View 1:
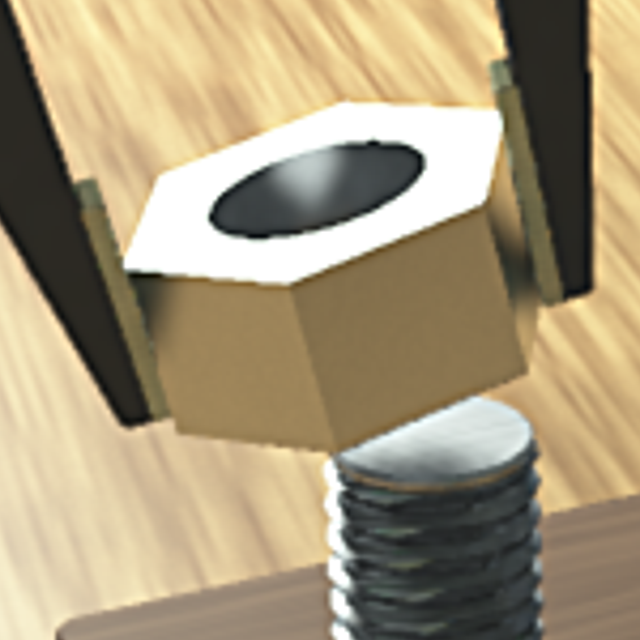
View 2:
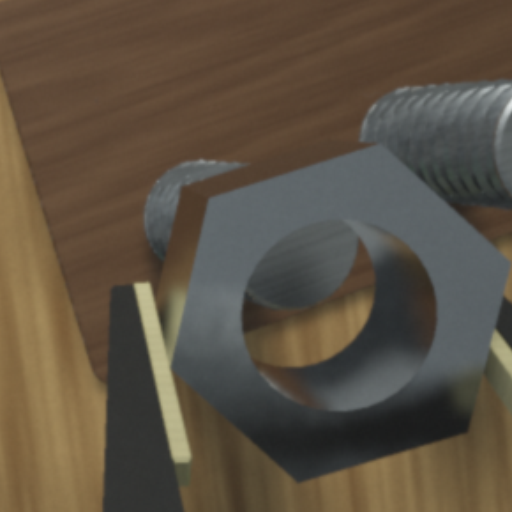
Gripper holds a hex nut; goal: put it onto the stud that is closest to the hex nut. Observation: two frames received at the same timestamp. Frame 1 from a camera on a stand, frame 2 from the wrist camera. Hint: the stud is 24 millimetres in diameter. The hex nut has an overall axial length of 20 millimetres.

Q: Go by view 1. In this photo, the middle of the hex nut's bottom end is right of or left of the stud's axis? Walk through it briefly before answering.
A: Leading end at (365, 357), stud at (431, 434)
Gap along the axis ≈ 11.9 mm
Pushed straight on, it lands at (369, 458)
Its miss has a component of 63.2 px left
Scale that way ≈ 9.15 px/mm
Offset = 63.2 / 9.15 = 6.9 mm
Answer: Left
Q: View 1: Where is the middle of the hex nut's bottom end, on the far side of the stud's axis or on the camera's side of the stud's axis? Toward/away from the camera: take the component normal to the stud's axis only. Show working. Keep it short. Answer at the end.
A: View 1: leading end at (365, 357), stud at (431, 434)
View 2: leading end at (291, 286), stud at (296, 241)
Let g be the gap along the axis, d the offset away from view 1's camera, and s the offset to the right in view 1
s ≈ -6.9 mm
In view 1 it looks 8.5 mm out along the axis: 0.91 g + 0.42 d = 8.5
In view 2 it looks 6.6 mm across the axis (down is positive): -0.98 d - 0.17 s = 6.6
Solving: g = 11.9 mm, d = -5.5 mm
Answer: Camera's side
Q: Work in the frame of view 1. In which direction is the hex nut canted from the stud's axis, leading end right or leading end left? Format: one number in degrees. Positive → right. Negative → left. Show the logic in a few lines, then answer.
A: Leading end at (365, 357)
20 mm back along its center line: (317, 192)
If it were straight, that would be at (357, 184)
The difference has a component of 40.2 px left
At about 9.46 px/mm, that's 40.2 / 9.46 = 4.2 mm
Its rear end leans asin(4.2 / 20) = 12° that way, so its leading end points right
Answer: 12
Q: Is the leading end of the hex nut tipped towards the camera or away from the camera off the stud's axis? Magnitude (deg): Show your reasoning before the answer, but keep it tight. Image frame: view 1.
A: If it were straight, the hex nut would be seen about 66° from end-on
It's seen about 65° from end-on
Its rear end leans 66 - 65 = 1° towards the camera, so its leading end points away from the camera
Answer: Away, 1°
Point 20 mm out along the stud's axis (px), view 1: (425, 266)
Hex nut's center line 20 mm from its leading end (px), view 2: (337, 315)
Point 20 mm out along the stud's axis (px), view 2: (368, 258)
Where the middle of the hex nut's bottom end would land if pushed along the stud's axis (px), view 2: (254, 273)
